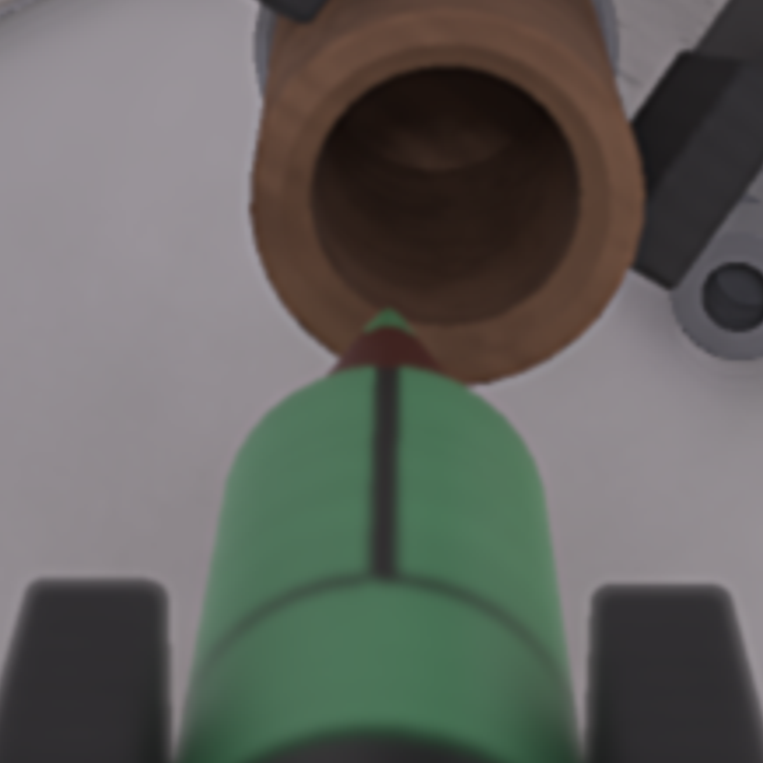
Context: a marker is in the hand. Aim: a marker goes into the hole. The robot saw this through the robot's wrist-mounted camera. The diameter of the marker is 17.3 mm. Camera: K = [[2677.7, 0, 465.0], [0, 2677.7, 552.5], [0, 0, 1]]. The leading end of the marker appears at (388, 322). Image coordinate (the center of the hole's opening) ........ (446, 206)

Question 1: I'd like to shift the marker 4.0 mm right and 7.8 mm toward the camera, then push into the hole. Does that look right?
Not yet. Tilt the marker's tail end 4° away from the camera, pivoting on its leading end. Then make that move, and push it straight in.
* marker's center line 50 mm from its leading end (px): (382, 610)
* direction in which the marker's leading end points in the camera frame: [-0.02, -0.36, 0.93]
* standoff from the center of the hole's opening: 0.2 mm
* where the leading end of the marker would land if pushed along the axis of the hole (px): (388, 321)
